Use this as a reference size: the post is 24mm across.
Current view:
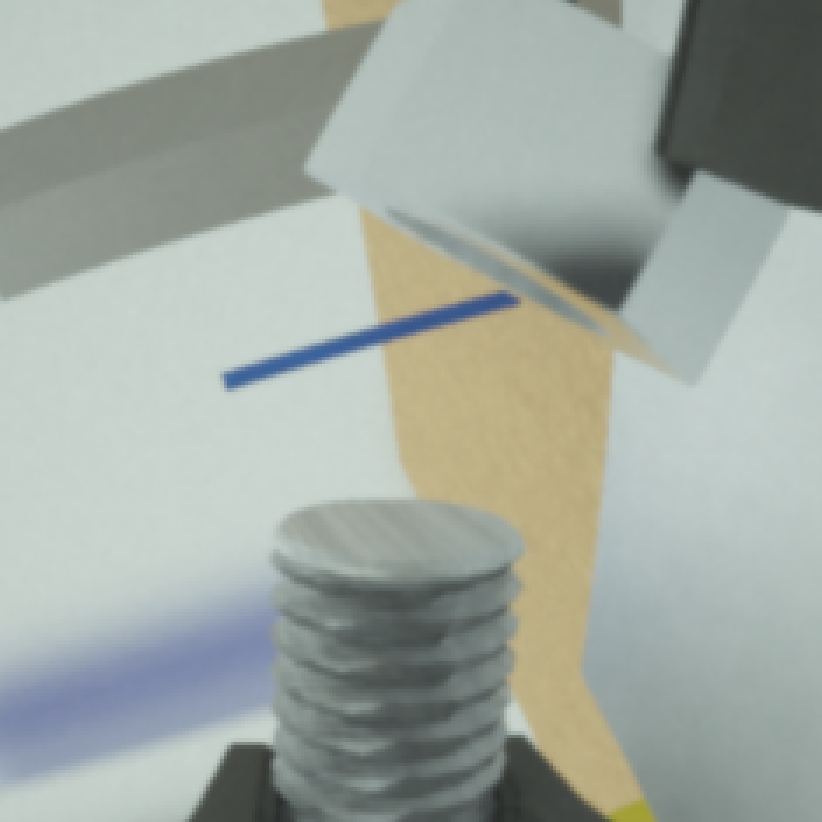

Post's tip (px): (398, 525)
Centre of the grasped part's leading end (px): (497, 271)
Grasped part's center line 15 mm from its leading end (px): (569, 142)
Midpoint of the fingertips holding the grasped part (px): (587, 162)
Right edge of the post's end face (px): (515, 530)
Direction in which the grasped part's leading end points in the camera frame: [-0.47, 0.84, 0.28]
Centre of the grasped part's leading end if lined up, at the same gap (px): (404, 264)
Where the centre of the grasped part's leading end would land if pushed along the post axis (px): (487, 508)
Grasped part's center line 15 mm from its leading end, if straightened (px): (499, 121)

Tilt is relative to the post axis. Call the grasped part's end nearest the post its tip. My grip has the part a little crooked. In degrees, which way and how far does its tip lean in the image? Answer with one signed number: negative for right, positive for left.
27°

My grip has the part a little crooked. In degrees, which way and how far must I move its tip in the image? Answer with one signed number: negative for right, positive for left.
-27°

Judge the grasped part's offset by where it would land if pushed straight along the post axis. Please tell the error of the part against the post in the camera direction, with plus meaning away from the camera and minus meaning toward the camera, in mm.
+8 mm

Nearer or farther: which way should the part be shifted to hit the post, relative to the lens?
Nearer

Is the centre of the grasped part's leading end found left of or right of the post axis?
Right

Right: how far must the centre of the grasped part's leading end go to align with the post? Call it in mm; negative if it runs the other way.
-8
